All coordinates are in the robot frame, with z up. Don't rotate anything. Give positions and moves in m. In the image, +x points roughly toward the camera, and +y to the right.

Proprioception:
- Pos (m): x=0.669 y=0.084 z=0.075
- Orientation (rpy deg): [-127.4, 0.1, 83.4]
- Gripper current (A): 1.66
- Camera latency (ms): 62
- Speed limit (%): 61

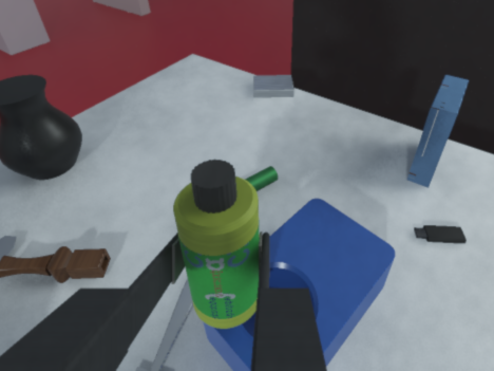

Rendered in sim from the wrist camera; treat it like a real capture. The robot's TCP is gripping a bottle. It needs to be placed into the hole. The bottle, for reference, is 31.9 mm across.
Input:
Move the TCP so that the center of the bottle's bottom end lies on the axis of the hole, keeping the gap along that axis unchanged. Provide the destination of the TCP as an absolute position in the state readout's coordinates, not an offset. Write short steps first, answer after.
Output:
Now at x=0.669 y=0.084 z=0.075
Move by x=0.000 y=0.023 z=0.000
x: 0.669 + 0.000 = 0.669
y: 0.084 + 0.023 = 0.107
z: 0.075 + 0.000 = 0.075
Answer: x=0.669 y=0.107 z=0.075
